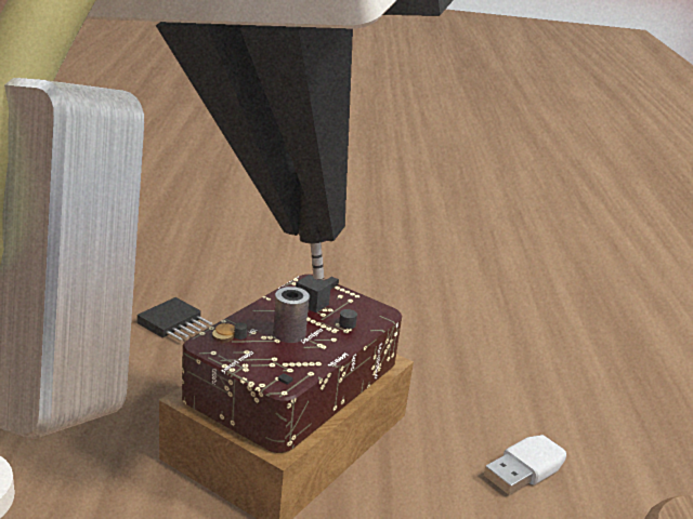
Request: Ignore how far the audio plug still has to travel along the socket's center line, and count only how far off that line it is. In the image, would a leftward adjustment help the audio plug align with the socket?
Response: Yes
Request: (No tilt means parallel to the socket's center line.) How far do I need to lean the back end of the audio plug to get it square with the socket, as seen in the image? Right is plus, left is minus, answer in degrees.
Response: 9.6°
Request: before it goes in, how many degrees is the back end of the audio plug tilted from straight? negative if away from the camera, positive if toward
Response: -6.1°
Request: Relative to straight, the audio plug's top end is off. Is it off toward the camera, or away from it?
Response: away
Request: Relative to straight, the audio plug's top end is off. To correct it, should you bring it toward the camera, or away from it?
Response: toward
